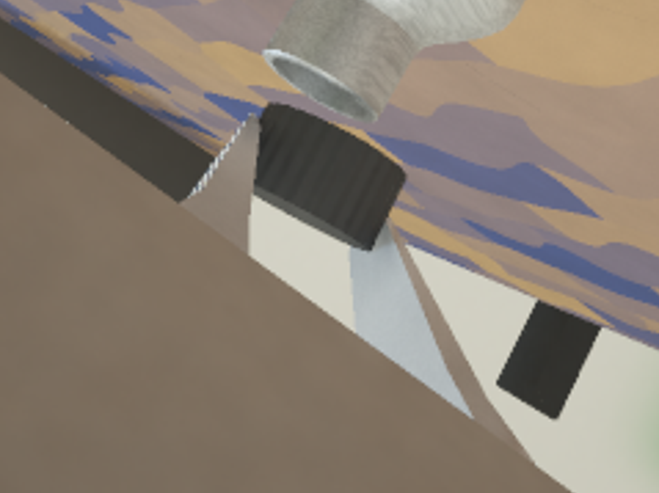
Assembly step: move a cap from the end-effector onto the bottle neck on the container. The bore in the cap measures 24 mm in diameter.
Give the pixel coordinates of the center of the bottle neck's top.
[318, 88]

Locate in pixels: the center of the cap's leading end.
[336, 141]

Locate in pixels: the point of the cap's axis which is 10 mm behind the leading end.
[309, 192]

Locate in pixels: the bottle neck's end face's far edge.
[313, 99]

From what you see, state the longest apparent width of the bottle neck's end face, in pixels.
127

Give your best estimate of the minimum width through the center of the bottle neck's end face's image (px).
26

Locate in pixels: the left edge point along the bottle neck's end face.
[263, 56]

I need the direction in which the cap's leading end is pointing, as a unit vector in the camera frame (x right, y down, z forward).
[0.46, -0.86, 0.22]

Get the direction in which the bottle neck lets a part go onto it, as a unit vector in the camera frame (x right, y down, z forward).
[0.51, -0.84, 0.21]

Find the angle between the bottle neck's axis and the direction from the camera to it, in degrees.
78

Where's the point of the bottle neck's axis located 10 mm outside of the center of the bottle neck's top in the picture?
[289, 137]

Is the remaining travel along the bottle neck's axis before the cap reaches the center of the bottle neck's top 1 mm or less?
No

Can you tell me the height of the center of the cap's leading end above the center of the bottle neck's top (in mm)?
6

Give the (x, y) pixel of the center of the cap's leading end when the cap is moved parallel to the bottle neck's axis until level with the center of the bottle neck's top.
[353, 111]

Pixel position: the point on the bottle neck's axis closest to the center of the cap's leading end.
[300, 119]

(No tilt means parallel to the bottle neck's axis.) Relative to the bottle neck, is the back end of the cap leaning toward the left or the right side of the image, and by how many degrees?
Toward the right side, 3 degrees

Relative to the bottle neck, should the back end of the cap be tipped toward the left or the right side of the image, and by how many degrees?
Toward the left side, 3 degrees

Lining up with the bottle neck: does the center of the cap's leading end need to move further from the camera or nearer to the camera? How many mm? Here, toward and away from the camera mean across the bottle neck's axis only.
Unclear from this view: somewhere between 9 mm nearer and 2 mm further. A closer look or another angle would help.

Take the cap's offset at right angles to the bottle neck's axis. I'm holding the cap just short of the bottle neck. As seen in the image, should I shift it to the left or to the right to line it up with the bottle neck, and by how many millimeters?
To the left, 7 mm
